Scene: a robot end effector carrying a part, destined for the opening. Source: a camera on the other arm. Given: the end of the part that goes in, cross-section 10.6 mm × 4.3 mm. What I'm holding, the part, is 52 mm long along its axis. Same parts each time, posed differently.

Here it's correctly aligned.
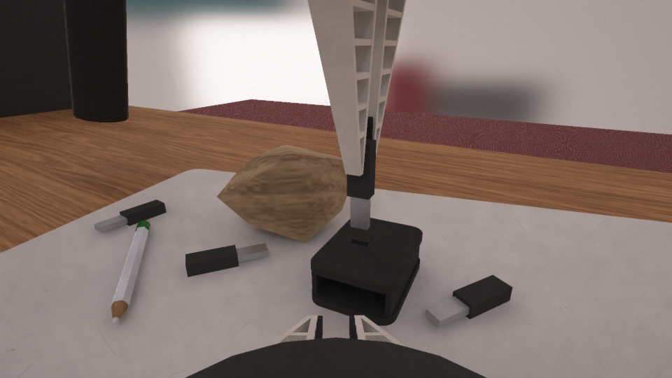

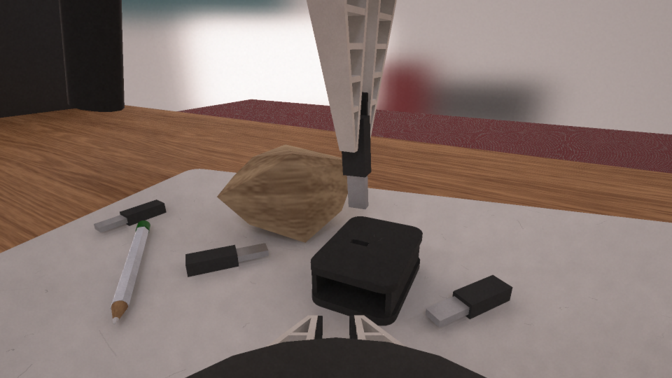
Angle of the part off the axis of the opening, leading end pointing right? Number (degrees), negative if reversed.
3
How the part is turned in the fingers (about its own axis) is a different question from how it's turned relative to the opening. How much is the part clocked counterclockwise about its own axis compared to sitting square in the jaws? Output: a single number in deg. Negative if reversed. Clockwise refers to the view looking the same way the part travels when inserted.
0
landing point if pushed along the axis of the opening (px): (357, 241)

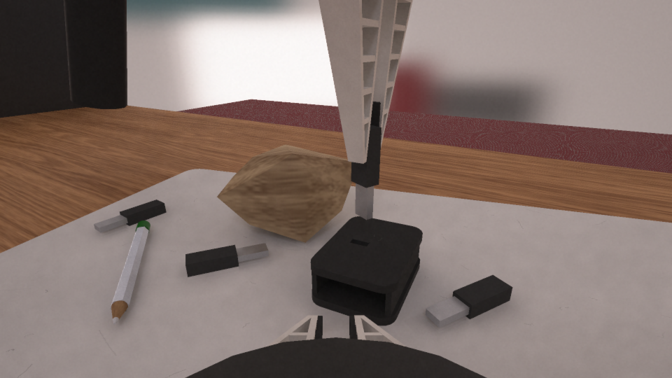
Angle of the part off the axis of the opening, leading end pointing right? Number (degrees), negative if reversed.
0
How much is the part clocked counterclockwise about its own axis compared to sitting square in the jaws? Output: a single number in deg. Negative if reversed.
-29
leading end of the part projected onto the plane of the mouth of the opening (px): (363, 243)

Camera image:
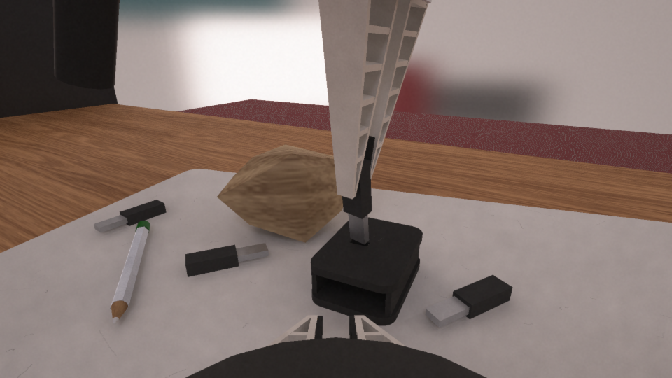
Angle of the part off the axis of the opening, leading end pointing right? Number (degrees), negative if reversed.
4
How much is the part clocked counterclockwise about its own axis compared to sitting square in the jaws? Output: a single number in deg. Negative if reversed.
-15
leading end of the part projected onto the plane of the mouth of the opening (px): (359, 243)

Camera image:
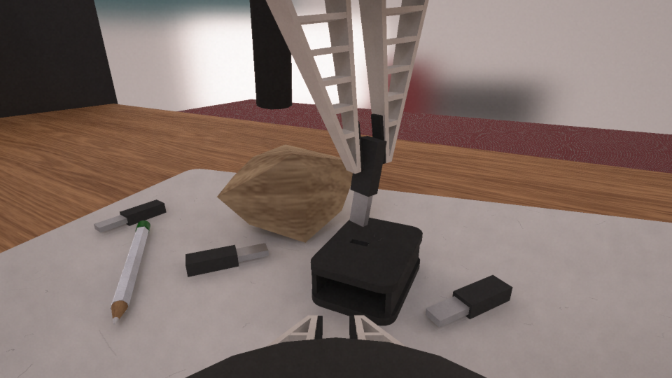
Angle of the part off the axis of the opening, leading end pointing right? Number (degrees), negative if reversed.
-8
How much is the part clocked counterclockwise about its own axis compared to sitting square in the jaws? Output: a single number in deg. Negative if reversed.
18
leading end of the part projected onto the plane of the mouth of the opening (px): (358, 236)

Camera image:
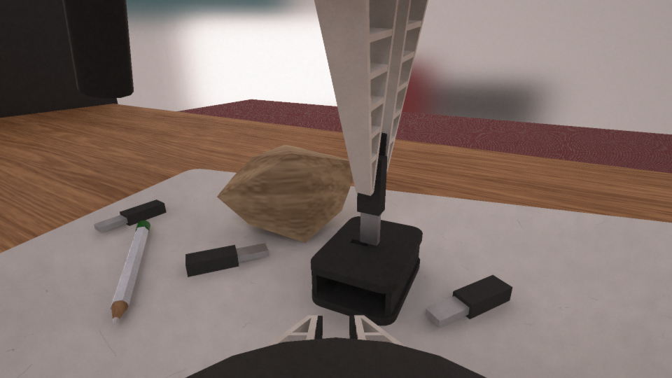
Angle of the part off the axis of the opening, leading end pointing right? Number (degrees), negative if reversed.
0
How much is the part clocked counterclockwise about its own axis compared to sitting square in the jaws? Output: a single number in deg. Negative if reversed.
0
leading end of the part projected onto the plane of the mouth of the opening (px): (369, 245)

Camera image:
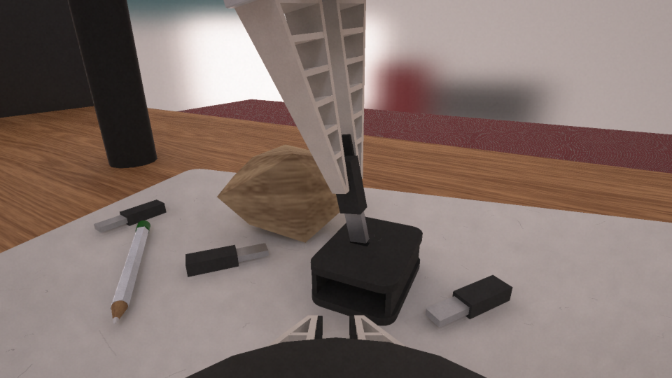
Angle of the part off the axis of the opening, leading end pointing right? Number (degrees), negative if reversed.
11
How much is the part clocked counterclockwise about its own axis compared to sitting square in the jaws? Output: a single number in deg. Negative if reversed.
0
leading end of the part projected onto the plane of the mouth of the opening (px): (359, 242)
